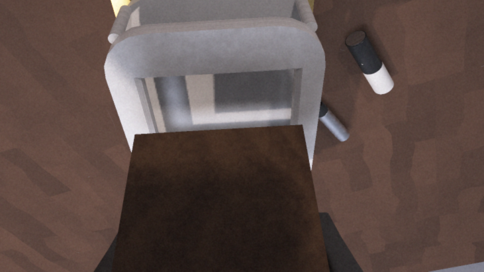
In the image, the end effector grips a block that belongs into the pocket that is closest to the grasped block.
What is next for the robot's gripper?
Tilt the block's back end 8° closer to the camera, pivoting on its leading end. Then slide it straight in.

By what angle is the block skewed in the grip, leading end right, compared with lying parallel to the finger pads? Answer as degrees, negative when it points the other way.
1

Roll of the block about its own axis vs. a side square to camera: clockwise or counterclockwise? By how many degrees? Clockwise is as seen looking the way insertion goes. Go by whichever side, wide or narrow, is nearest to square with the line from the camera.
counterclockwise, 4°

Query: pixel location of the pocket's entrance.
(223, 131)

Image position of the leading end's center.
(224, 170)

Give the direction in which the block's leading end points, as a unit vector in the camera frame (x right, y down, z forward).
[-0.03, -0.76, 0.65]

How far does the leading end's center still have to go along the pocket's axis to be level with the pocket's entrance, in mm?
21.5 mm

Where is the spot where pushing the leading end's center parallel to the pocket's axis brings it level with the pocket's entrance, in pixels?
(223, 131)
